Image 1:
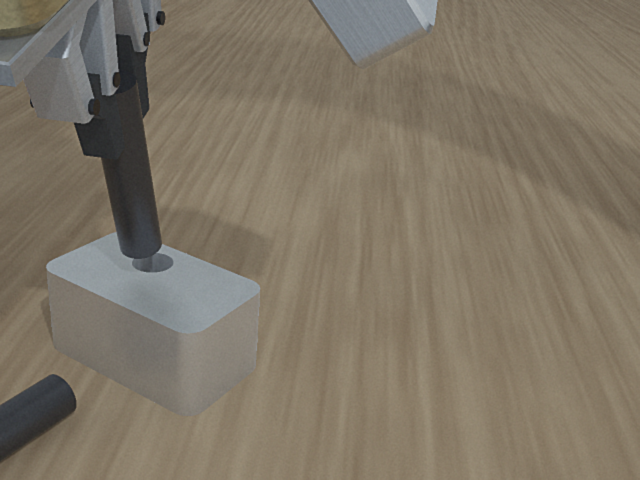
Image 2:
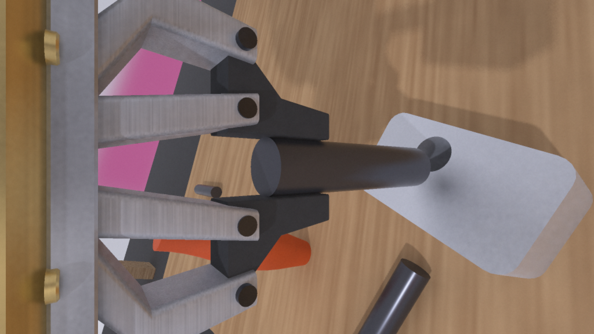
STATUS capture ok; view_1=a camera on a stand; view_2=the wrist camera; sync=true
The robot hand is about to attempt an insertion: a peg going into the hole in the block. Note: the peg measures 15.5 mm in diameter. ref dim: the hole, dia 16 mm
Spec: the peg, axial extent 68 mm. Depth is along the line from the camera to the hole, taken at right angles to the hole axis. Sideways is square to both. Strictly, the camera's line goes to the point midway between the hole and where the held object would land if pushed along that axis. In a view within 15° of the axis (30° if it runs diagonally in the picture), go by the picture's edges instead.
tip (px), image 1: (141, 244)
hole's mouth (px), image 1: (152, 262)
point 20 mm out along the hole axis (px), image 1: (152, 216)
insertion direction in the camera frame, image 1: [-0.09, 0.89, 0.45]
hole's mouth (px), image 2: (432, 153)
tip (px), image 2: (412, 167)
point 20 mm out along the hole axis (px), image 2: (407, 138)
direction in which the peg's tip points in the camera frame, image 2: [0.80, 0.00, 0.60]
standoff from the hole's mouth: 12.3 mm
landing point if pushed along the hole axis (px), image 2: (427, 174)
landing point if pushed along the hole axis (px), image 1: (141, 273)
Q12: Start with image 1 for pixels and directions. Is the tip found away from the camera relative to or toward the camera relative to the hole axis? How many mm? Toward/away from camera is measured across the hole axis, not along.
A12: 8.3 mm toward
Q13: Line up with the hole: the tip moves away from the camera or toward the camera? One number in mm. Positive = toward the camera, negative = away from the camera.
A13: -8.3
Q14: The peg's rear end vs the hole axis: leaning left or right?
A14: left
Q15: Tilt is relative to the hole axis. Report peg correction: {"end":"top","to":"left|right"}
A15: {"end":"top","to":"right"}
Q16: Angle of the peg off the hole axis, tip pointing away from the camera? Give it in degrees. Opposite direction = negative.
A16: +14
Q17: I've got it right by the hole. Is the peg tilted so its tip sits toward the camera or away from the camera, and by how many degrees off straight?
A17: Tip away from the camera, 14°
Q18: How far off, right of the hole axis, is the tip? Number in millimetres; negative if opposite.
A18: -4.2
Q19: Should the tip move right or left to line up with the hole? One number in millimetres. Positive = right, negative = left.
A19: +4.2
